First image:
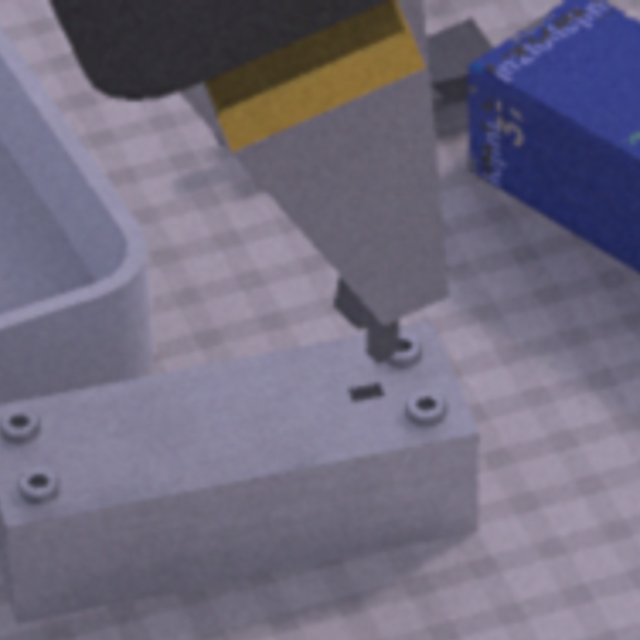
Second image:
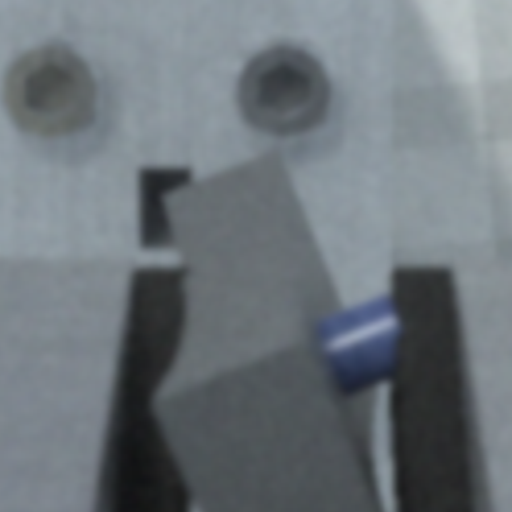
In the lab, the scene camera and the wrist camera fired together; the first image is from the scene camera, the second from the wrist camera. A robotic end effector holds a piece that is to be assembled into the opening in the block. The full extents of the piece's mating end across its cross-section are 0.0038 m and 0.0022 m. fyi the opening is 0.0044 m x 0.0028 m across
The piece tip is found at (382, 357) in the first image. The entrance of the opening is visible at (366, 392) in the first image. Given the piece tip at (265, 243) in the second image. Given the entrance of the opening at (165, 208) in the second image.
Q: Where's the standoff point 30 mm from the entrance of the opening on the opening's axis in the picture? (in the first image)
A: (362, 215)
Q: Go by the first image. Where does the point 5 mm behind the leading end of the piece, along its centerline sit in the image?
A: (382, 328)
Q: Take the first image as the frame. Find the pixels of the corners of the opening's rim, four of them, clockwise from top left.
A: (347, 388), (379, 382), (385, 396), (352, 402)
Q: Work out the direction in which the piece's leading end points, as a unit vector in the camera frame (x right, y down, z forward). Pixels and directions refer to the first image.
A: [0.03, 0.64, 0.77]
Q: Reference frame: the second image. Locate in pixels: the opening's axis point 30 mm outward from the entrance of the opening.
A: (134, 383)
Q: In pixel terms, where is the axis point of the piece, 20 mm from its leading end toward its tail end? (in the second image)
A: (278, 355)
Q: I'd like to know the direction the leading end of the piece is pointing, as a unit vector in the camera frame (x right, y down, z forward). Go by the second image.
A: [-0.03, -0.11, 0.99]
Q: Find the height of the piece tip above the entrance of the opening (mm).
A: 10.5 mm
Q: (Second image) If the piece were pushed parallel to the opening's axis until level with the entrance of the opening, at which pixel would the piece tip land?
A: (267, 192)
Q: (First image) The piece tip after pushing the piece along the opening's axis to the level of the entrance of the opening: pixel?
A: (383, 417)
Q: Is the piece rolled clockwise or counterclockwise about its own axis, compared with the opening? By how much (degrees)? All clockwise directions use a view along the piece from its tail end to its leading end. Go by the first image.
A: Counterclockwise, 22 degrees
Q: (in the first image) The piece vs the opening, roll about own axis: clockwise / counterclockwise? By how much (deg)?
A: Counterclockwise, 22 degrees
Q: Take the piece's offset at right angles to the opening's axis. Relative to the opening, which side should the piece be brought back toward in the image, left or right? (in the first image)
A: Left
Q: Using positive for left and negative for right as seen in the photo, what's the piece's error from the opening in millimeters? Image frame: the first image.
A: -2.1 mm
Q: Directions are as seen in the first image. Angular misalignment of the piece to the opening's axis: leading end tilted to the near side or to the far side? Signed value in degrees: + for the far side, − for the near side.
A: +2
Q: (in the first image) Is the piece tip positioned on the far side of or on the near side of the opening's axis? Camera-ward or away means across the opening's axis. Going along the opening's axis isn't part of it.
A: Near side
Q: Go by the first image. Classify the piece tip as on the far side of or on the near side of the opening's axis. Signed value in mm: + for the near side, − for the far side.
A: +4.8
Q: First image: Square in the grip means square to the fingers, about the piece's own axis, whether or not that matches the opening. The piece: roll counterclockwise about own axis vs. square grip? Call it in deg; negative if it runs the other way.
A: +22
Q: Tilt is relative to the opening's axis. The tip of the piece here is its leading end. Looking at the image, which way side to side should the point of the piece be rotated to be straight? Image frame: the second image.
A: Right
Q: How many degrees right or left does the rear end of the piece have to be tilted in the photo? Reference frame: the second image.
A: 2° left.
